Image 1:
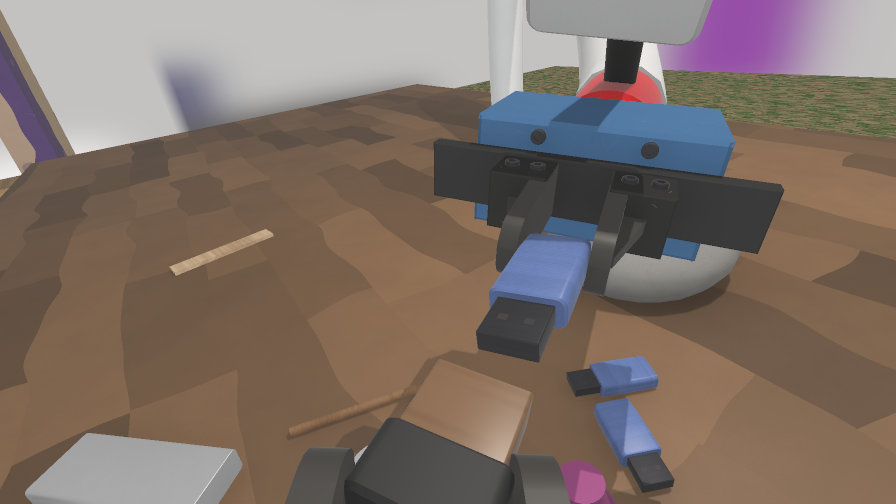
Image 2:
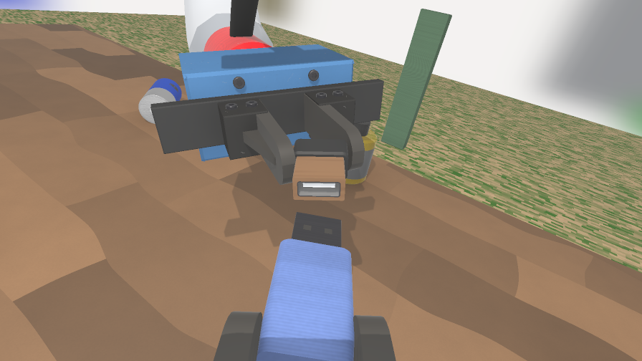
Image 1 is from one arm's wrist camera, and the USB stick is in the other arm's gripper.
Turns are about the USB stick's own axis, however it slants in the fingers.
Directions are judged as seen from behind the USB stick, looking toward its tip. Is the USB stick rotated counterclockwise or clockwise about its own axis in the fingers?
clockwise
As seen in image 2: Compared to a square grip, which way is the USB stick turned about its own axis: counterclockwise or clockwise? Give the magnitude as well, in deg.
clockwise, 8°
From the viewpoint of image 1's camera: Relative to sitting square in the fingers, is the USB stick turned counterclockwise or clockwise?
counterclockwise
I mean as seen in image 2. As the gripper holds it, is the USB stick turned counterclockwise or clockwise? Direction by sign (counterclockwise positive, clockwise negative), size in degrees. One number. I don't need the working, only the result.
-8
